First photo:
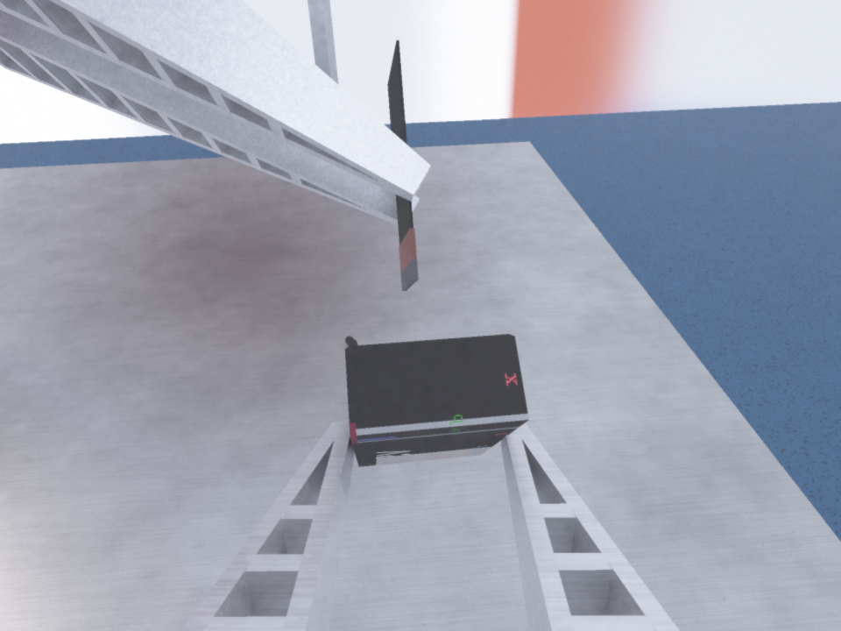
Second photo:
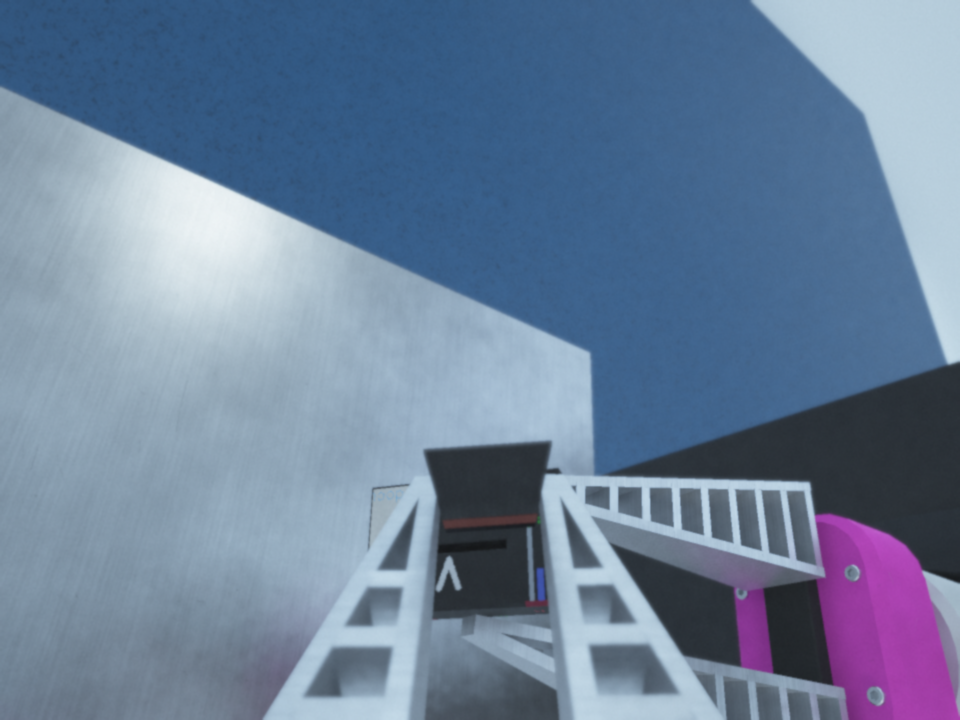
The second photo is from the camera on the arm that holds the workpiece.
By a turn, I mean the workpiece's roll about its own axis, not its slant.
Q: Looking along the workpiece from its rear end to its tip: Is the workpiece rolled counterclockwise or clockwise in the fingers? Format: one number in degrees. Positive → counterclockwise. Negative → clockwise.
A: 3

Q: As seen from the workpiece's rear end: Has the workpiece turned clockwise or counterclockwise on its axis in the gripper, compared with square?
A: Counterclockwise
